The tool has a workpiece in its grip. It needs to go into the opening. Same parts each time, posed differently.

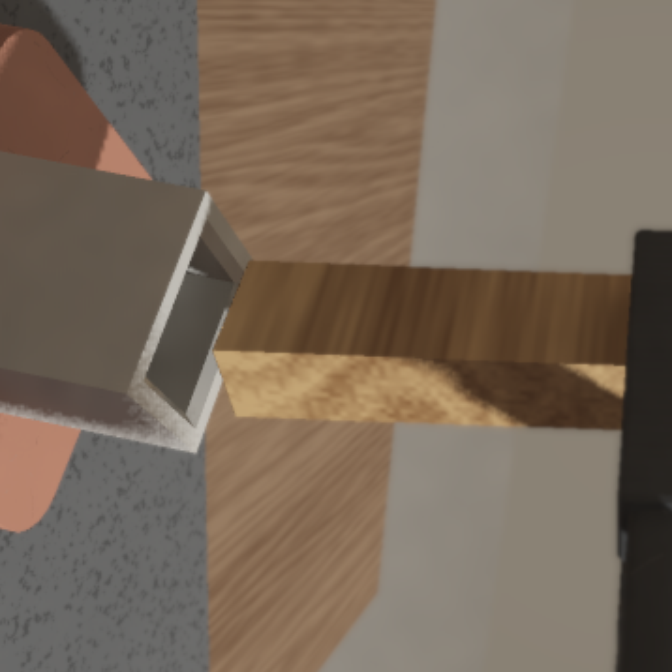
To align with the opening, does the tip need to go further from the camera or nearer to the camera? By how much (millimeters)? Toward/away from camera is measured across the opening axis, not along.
nearer, 2.2 mm
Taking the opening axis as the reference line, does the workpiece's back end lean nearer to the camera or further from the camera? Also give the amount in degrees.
further, 3.5°
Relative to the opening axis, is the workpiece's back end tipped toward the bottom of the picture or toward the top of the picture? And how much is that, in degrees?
up, 9.1°
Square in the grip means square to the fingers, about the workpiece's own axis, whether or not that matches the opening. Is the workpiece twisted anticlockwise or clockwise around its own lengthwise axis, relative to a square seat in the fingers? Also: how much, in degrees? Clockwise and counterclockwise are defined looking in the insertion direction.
0.0°
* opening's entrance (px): (200, 326)
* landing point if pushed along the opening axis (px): (208, 331)
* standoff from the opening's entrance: 4.1 mm

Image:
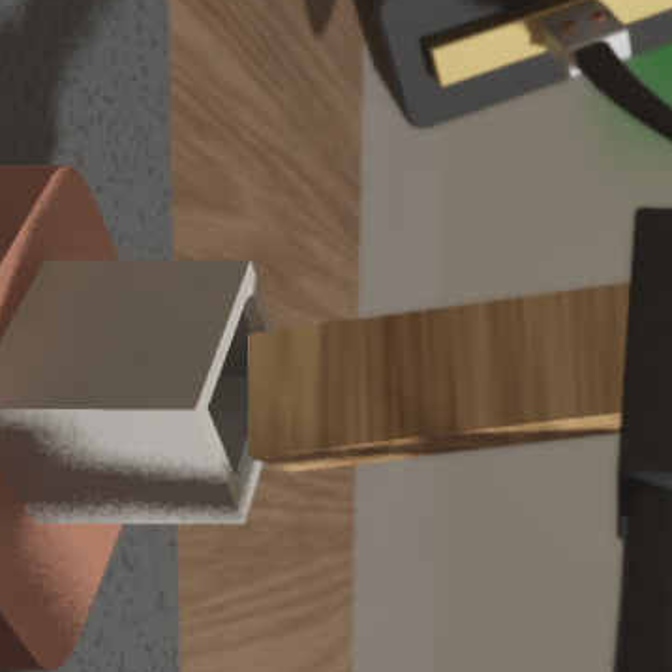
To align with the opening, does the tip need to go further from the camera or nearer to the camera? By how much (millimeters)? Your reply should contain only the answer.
nearer, 3.2 mm
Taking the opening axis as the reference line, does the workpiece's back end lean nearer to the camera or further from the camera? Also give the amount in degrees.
nearer, 8.2°
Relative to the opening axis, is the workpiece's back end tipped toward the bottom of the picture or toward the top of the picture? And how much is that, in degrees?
up, 6.9°
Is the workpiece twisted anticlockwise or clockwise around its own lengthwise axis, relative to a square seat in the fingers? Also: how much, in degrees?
anticlockwise, 30.0°
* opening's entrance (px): (247, 391)
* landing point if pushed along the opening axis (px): (255, 404)
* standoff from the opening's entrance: 1.7 mm

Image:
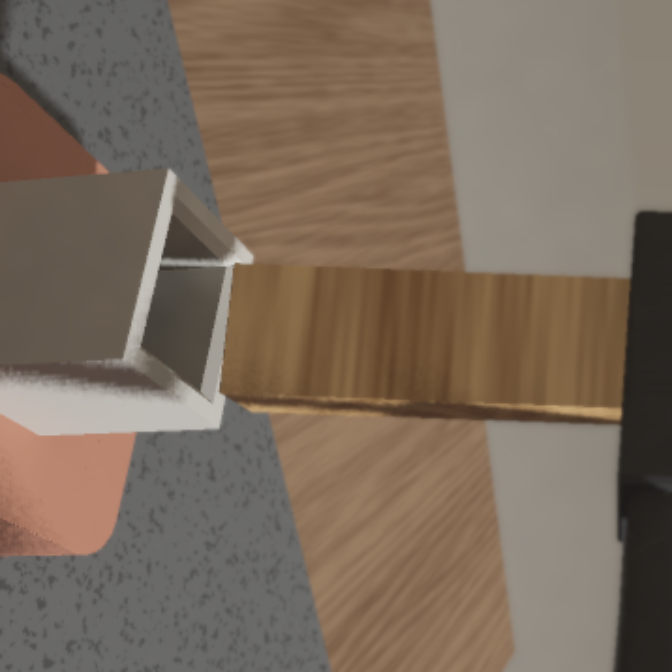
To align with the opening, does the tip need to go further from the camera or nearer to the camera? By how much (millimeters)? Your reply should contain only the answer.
further, 2.7 mm
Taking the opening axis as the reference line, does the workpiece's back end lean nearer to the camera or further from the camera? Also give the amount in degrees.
further, 9.9°
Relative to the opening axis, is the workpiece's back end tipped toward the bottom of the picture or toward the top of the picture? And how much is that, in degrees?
down, 5.4°
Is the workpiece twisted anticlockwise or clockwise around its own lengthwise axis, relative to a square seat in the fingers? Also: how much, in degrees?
anticlockwise, 31.3°
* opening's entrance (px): (194, 302)
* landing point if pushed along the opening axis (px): (185, 342)
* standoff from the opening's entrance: 7.5 mm

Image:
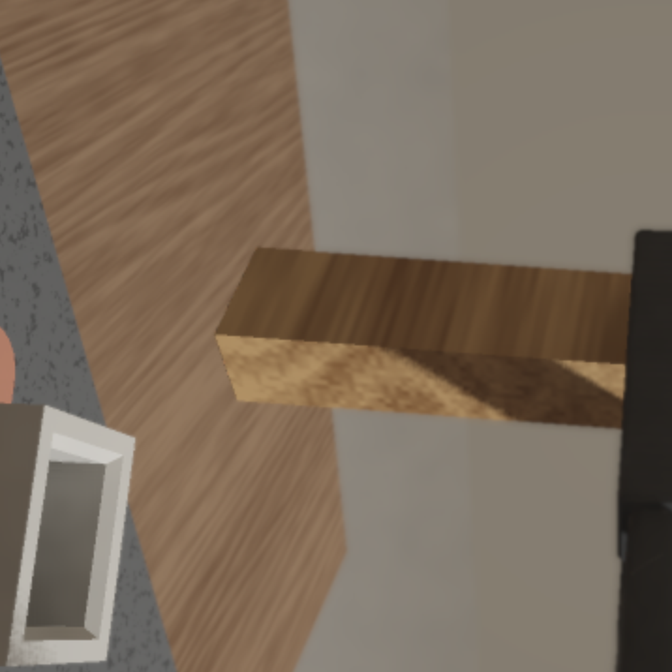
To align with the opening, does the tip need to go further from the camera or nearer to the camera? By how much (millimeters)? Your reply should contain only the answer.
nearer, 18.2 mm
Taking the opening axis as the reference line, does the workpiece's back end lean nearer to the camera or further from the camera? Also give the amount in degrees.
nearer, 1.5°
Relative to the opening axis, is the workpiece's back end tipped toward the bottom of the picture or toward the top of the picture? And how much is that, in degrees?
down, 1.8°
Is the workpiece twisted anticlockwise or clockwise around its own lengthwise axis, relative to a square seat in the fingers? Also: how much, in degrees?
0.0°
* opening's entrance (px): (77, 540)
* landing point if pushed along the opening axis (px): (164, 319)
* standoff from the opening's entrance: 10.1 mm

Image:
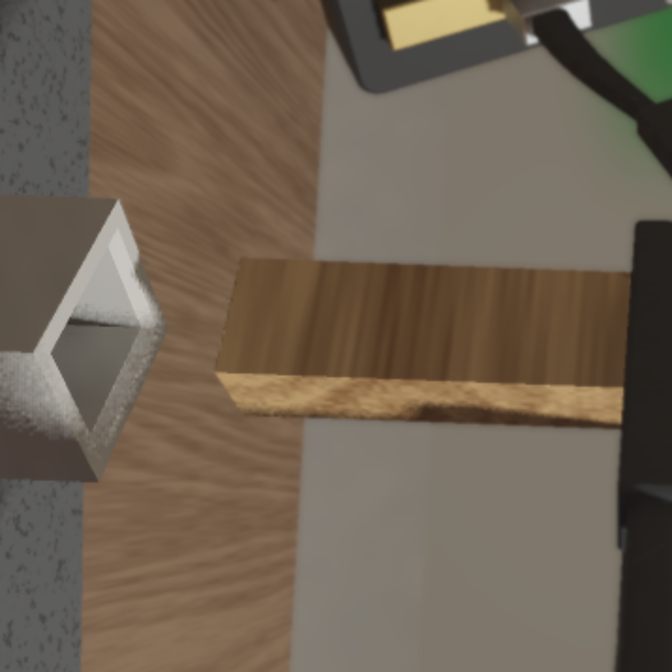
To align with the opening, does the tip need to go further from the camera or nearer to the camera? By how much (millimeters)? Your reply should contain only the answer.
nearer, 6.7 mm
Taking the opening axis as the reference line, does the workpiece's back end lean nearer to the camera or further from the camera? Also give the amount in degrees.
0.0°
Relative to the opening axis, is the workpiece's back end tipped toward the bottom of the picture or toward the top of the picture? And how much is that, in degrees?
0.0°
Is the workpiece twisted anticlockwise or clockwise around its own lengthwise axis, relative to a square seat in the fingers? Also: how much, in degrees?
anticlockwise, 16.0°
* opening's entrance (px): (108, 339)
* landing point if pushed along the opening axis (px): (134, 333)
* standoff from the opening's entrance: 12.9 mm

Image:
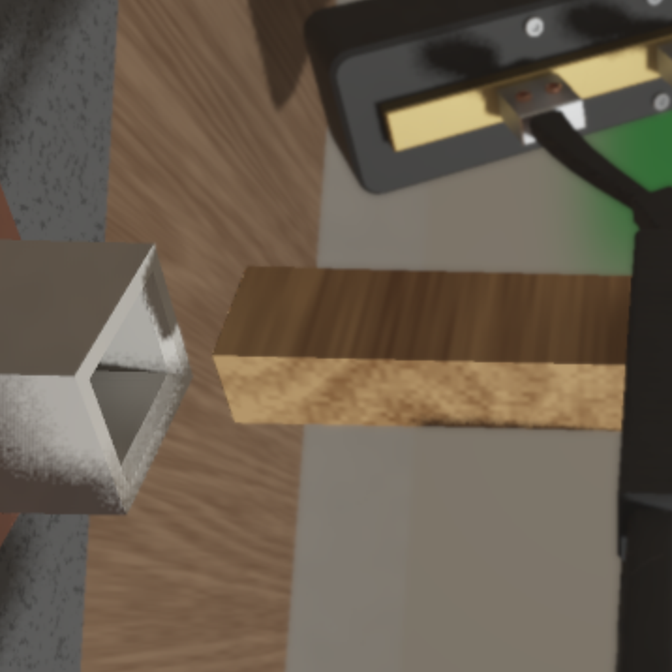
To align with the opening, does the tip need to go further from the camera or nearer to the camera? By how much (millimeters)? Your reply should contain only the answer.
nearer, 1.9 mm
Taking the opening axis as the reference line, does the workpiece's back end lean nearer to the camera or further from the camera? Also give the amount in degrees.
0.0°
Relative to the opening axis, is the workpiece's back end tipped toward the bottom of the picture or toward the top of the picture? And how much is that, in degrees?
0.0°
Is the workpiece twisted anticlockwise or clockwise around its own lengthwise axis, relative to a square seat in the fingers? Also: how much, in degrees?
clockwise, 0.8°
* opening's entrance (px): (140, 376)
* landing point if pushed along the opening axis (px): (147, 341)
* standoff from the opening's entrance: 11.0 mm

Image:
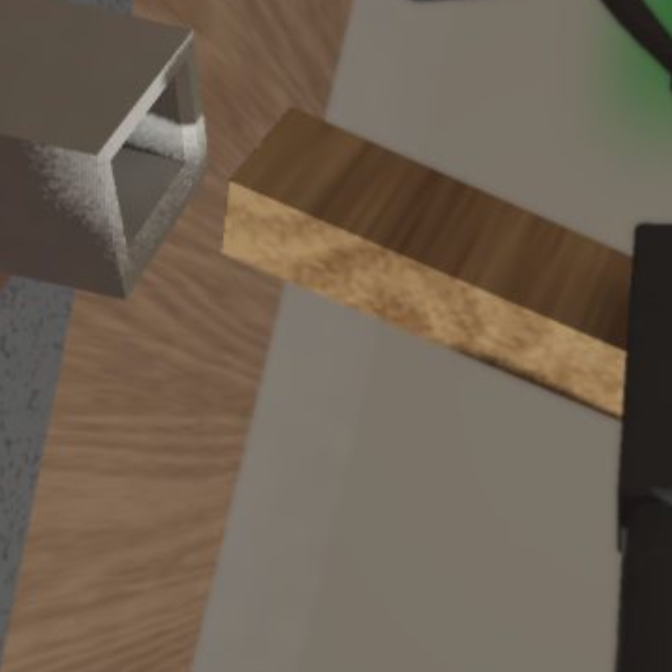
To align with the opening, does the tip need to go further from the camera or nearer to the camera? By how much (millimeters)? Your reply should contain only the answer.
further, 1.9 mm
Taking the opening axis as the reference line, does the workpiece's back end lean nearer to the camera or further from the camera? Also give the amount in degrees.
further, 1.9°
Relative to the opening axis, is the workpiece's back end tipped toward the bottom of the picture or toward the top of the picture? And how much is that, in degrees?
down, 10.8°
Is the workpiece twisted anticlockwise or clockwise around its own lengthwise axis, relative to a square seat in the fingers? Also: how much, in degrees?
clockwise, 1.9°
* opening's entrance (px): (159, 164)
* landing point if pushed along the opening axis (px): (154, 154)
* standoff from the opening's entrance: 11.8 mm

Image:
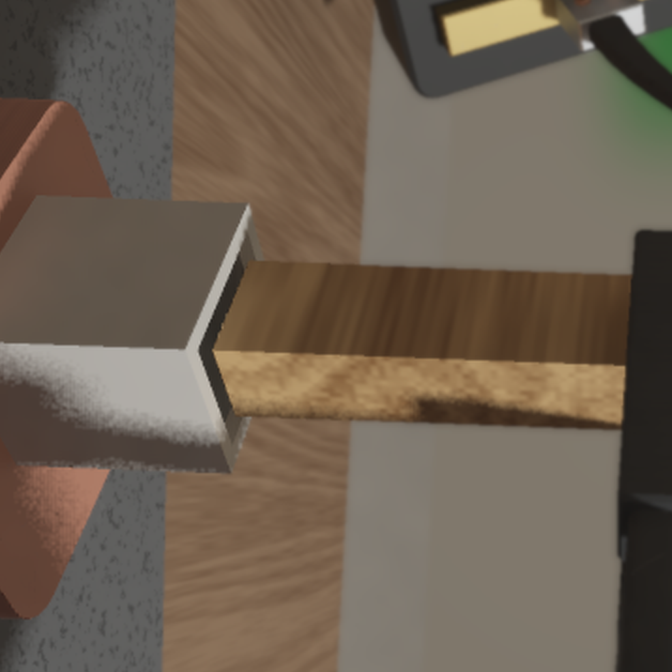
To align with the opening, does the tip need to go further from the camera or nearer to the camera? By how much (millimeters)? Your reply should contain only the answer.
0.0 mm
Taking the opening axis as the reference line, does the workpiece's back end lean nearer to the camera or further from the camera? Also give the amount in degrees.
0.0°
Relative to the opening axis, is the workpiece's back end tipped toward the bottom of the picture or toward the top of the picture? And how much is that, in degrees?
0.0°
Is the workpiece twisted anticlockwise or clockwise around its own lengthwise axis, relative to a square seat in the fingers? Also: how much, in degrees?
0.0°
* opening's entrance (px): (240, 337)
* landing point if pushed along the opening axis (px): (240, 337)
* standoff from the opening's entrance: 0.2 mm
